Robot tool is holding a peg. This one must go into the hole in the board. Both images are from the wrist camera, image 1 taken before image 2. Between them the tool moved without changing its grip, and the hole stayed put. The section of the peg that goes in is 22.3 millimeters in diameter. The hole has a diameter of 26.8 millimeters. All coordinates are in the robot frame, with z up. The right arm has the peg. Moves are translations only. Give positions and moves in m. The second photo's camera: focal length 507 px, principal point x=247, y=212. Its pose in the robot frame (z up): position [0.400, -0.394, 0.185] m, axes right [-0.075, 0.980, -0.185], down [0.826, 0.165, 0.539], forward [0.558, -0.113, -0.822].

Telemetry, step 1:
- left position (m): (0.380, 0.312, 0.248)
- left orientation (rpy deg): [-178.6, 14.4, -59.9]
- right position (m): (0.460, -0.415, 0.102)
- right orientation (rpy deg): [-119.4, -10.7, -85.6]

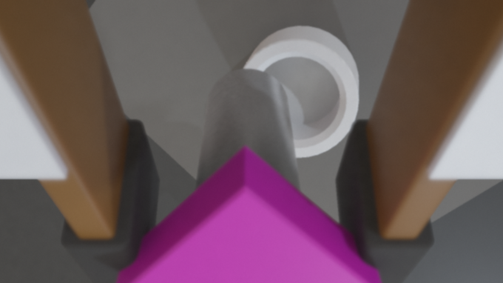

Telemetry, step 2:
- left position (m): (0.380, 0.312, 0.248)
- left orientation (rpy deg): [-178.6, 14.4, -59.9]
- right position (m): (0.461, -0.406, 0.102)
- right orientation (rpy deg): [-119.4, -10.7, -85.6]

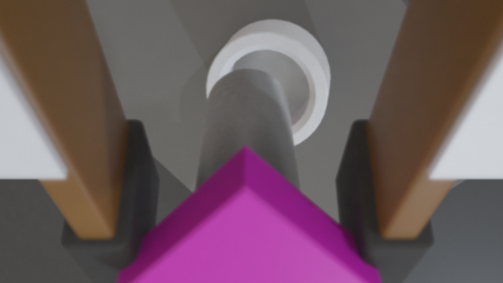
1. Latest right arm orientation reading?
[-119.4, -10.7, -85.6]

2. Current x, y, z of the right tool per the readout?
(0.461, -0.406, 0.102)
